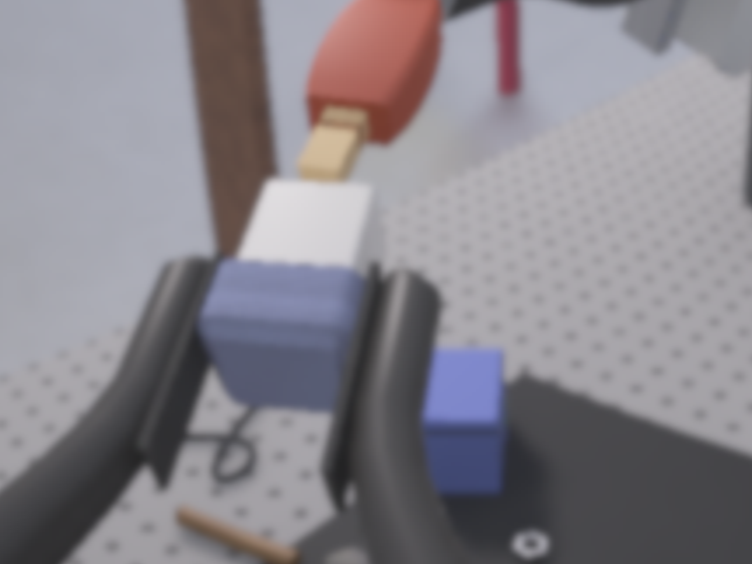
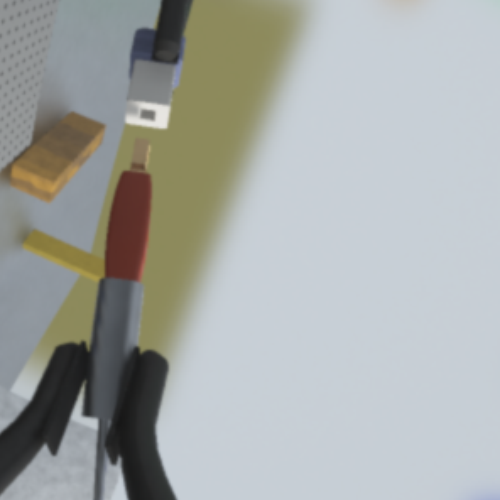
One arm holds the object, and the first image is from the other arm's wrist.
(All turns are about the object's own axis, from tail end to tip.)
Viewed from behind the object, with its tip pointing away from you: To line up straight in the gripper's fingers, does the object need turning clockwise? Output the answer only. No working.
no
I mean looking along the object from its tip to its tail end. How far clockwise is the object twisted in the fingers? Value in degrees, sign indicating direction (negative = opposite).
-13
